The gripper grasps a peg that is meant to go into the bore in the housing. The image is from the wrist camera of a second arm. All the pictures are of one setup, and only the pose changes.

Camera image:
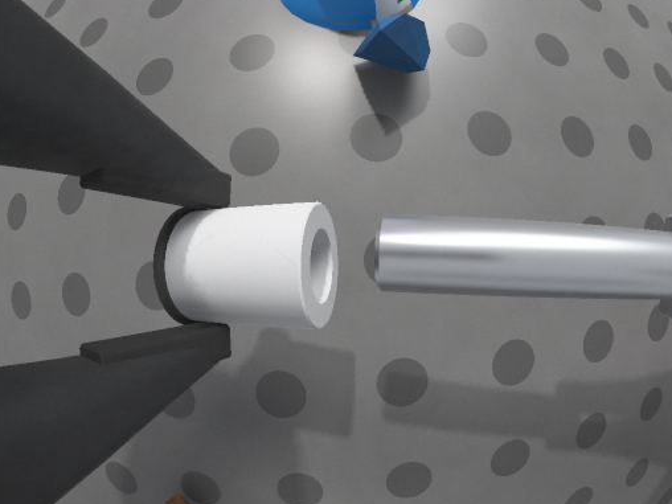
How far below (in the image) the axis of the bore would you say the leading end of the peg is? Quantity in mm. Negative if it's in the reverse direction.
-3
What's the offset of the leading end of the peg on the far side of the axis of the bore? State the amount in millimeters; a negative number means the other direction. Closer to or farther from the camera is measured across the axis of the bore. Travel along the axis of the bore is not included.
0
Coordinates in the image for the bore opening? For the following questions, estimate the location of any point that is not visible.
[322, 265]
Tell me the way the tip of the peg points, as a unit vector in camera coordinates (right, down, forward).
[-0.98, -0.04, 0.20]

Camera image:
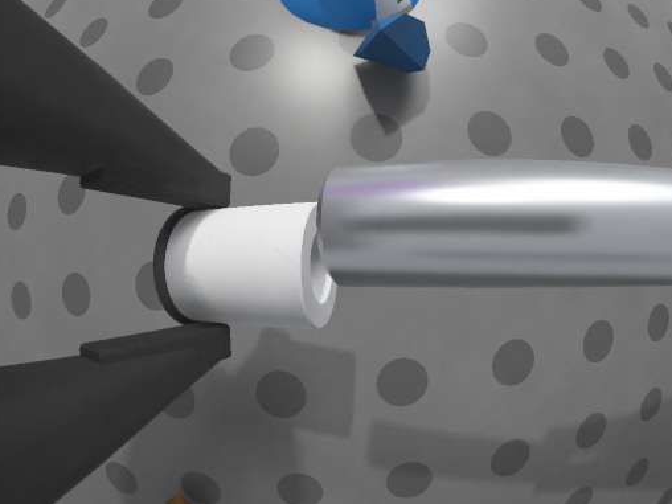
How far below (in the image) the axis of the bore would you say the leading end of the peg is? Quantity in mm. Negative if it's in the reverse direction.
-6
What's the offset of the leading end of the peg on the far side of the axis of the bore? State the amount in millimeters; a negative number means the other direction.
-26
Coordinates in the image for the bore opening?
[322, 265]
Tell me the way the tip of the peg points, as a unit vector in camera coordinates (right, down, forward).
[-0.96, 0.00, 0.28]

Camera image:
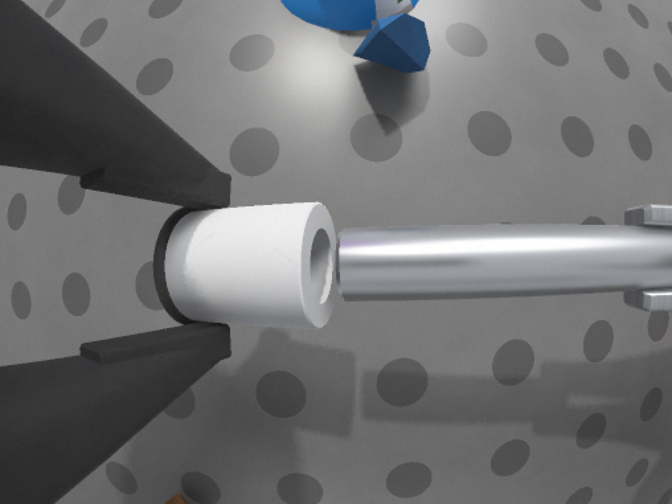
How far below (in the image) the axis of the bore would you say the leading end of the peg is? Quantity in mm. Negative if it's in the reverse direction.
0
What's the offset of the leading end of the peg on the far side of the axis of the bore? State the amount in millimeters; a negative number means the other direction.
2
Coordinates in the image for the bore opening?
[322, 265]
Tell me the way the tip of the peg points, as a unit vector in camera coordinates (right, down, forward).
[-0.99, 0.02, 0.14]
